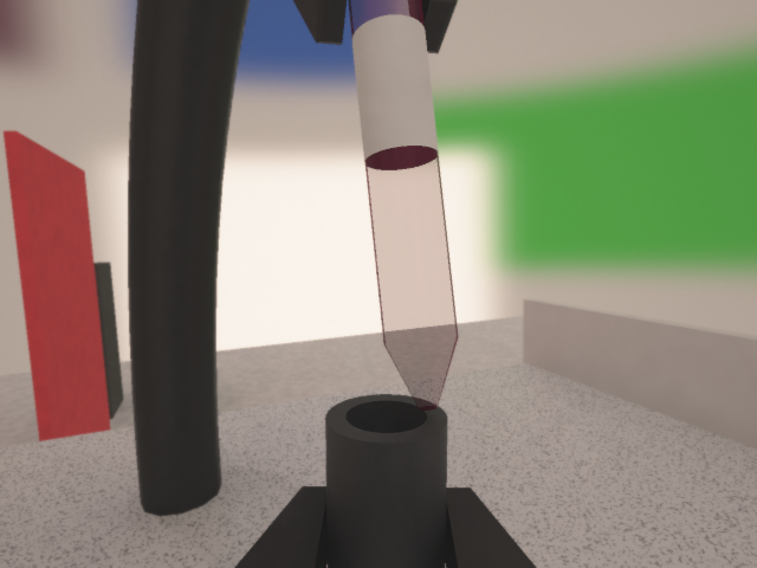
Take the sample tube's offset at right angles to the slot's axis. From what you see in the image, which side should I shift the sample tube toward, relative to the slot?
The left
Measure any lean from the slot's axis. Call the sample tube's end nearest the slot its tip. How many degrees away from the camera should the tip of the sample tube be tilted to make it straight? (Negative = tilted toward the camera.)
8°
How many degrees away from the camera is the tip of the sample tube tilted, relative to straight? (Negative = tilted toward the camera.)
-8°
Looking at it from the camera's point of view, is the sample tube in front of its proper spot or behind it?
behind
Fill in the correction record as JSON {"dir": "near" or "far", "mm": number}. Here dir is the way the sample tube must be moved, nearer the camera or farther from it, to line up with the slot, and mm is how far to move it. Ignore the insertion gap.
{"dir": "near", "mm": 1.9}
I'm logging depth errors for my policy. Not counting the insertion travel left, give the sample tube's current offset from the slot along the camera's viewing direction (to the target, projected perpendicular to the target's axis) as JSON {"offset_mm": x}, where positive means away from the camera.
{"offset_mm": 1.9}
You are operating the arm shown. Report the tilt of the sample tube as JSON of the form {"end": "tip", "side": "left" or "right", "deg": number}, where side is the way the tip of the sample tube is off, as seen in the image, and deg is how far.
{"end": "tip", "side": "right", "deg": 6}
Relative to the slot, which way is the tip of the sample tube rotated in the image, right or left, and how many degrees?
Right, 6 degrees
